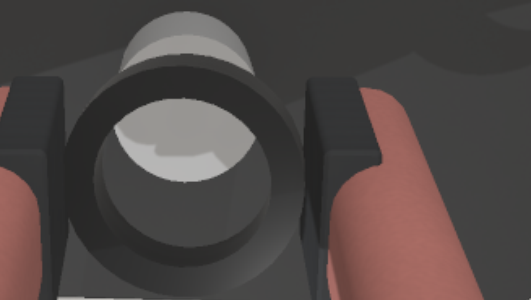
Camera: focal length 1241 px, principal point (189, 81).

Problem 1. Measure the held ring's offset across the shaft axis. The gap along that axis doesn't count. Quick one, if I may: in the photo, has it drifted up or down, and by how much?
Down, 5 mm
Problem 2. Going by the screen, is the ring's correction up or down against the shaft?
The correction is up on the screen.
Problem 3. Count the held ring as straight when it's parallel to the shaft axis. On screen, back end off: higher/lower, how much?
Lower, 4°
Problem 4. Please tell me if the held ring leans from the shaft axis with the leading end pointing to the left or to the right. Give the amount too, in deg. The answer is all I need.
6° right
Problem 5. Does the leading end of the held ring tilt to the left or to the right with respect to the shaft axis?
Right
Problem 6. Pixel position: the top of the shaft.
(186, 109)
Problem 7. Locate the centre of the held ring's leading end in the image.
(187, 167)
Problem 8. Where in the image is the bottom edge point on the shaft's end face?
(186, 181)
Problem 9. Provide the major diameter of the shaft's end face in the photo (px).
150
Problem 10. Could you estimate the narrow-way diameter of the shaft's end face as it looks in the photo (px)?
146
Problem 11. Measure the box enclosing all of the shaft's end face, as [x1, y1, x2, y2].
[112, 35, 261, 181]
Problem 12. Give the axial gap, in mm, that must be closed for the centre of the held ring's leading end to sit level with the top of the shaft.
Hard to tell when looking along the axis: about 5 to 24 mm. A side view would help.
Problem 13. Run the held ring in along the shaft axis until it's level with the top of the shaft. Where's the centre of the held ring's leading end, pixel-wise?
(186, 140)
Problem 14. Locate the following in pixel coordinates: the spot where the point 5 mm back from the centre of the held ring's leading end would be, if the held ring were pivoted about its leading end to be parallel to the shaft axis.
(187, 177)
